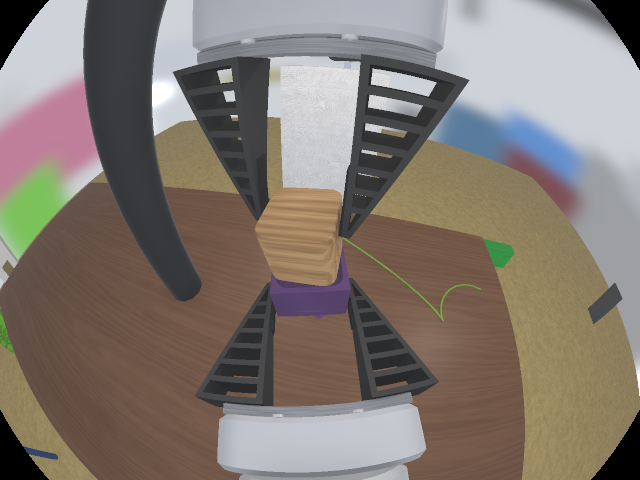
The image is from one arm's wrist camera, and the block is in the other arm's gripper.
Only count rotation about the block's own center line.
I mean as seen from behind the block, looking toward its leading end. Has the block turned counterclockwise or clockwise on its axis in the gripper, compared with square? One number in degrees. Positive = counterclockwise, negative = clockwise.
+3

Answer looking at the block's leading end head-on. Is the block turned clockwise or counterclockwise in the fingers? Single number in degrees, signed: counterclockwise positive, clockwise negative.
-3
